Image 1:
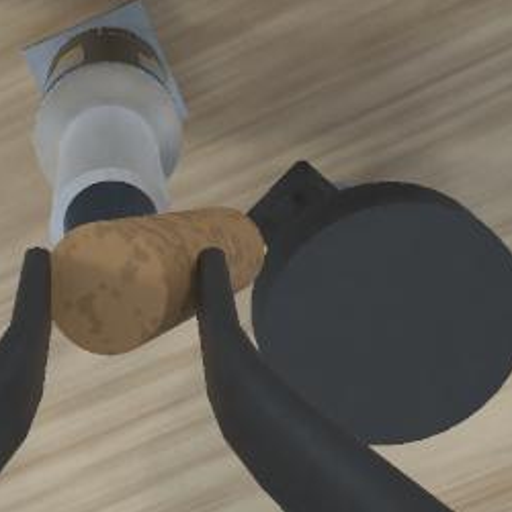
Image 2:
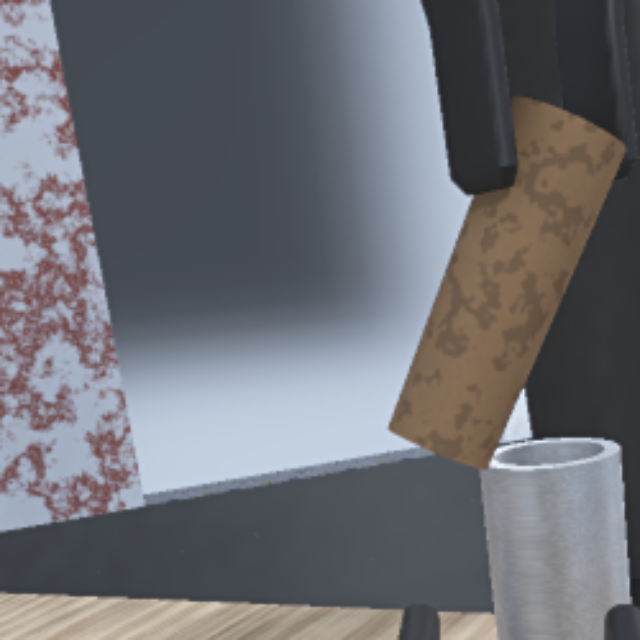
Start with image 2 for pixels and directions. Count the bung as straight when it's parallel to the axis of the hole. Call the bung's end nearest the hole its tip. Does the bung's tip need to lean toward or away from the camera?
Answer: It needs to lean away from the camera.
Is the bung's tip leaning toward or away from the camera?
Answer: It's leaning toward the camera.
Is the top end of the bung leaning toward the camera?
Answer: No
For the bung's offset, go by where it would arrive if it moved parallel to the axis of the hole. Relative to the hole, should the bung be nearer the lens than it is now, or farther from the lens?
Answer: Farther
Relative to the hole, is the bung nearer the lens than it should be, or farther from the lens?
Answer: Nearer
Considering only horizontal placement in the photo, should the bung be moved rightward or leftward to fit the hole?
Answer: It should be moved rightward.
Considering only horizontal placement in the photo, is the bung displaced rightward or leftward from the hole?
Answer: It's displaced leftward.
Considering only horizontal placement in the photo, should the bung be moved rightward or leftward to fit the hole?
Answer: It should be moved rightward.
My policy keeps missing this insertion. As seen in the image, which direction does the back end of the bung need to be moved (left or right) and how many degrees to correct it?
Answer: Left, 28 degrees
